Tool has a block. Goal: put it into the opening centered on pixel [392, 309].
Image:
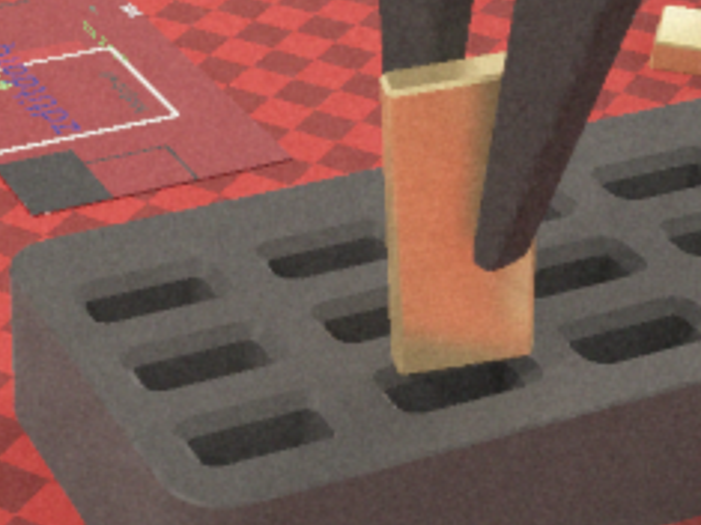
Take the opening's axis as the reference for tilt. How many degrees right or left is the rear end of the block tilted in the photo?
9.0° left.
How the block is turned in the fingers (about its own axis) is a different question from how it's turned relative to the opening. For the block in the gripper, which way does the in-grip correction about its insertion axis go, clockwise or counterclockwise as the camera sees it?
counterclockwise
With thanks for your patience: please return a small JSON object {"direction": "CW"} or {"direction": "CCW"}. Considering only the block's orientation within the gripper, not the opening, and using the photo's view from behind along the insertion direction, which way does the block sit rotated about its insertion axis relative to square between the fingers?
{"direction": "CW"}
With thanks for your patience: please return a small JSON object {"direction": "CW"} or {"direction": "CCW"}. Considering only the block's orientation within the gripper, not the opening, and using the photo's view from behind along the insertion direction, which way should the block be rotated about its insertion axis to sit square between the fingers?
{"direction": "CCW"}
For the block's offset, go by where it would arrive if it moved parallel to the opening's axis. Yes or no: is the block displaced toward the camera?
Yes
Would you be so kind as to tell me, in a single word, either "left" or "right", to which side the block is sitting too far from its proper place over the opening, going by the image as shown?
right
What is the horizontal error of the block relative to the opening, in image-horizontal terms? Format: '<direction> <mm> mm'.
right 11 mm
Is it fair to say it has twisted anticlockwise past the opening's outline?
No
